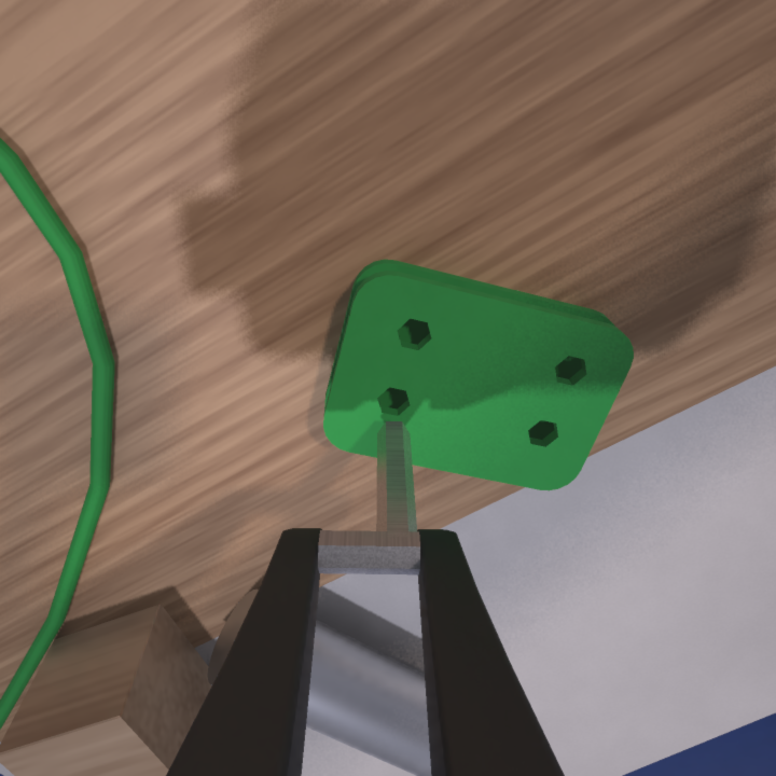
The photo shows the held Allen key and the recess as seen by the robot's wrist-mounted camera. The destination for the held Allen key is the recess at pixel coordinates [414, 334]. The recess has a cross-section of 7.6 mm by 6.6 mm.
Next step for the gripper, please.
Tilt the held Allen key's tail end 3 degrees right, pivoting on its tip. Twist it 14 degrees clockwise, as seen from its tail end. Move the held Allen key 7.9 mm right and 19.8 mm to the near side. Then slide it straight in.
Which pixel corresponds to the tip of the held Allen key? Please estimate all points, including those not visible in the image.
(393,432)
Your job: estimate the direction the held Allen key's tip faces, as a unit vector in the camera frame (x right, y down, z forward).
[0.00, -0.48, 0.88]
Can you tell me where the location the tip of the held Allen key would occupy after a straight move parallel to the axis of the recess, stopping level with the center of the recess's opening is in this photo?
(392,421)
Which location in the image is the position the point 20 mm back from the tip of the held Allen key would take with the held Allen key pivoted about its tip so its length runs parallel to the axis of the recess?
(400,487)
